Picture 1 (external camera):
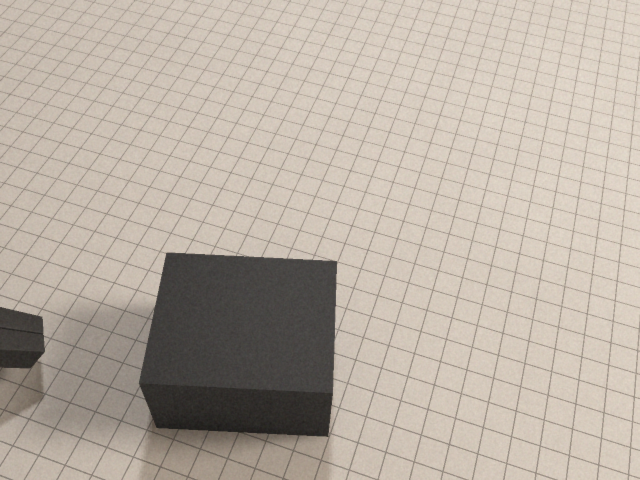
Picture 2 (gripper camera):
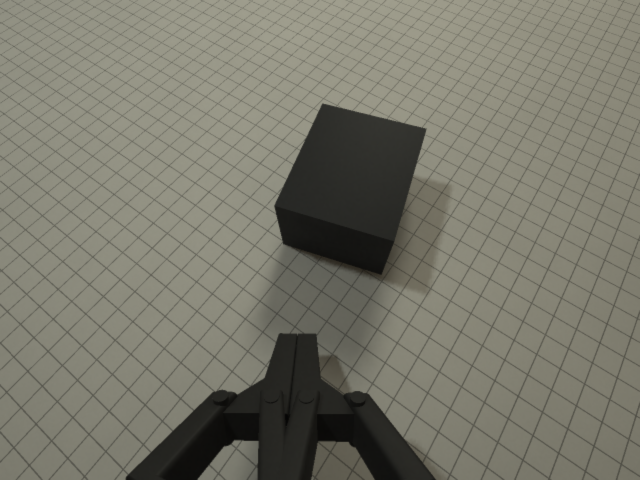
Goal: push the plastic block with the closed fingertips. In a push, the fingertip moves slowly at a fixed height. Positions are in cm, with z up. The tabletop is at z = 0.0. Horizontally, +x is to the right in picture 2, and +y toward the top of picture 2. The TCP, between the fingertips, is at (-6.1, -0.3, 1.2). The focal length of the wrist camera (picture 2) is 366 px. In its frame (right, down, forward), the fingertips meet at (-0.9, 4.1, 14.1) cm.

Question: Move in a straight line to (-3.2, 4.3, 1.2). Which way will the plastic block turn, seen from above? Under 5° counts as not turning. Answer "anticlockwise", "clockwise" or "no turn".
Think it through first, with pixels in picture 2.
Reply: The push goes from (297, 345) to (367, 238).
In picture 2, it goes mostly up.
The center of mass is at (351, 188). Projected to the push's height, it's at (351, 194).
The push's line passes right of the center of mass.
Pushing up, right of the center of mass, turns it counterclockwise.
Answer: anticlockwise

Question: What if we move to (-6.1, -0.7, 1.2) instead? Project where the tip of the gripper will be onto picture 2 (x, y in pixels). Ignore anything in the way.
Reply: (297, 355)

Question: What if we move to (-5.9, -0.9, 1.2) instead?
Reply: (303, 363)

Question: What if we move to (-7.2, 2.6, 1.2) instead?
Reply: (274, 275)
